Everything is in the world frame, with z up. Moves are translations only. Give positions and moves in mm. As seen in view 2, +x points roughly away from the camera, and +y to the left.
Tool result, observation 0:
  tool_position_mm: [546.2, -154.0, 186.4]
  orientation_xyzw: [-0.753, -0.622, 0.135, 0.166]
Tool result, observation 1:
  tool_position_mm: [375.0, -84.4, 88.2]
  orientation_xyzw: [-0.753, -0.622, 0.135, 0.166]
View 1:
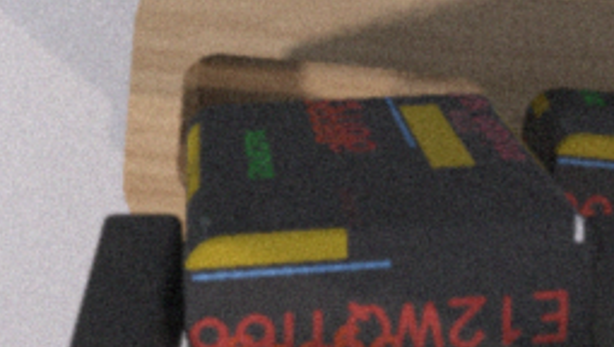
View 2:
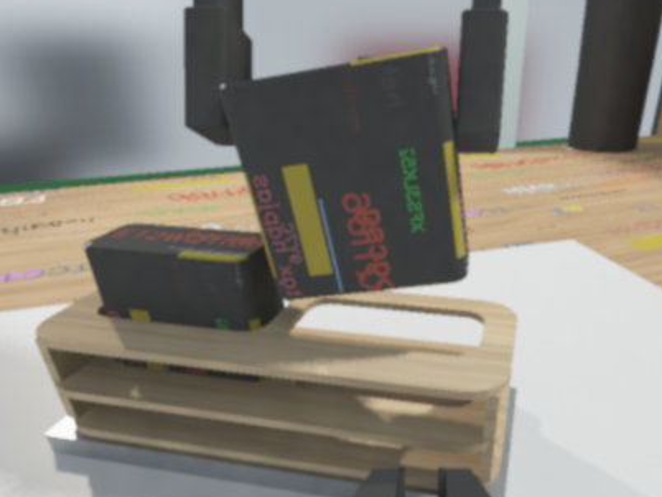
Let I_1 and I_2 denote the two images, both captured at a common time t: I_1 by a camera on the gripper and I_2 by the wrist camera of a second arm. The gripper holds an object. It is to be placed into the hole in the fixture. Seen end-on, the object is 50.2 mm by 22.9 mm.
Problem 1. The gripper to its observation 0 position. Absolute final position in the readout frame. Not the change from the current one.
[546.2, -154.0, 186.4]
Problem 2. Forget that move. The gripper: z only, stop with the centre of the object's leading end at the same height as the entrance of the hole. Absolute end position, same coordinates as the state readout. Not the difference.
[375.0, -84.4, 73.8]
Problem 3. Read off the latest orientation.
[-0.753, -0.622, 0.135, 0.166]
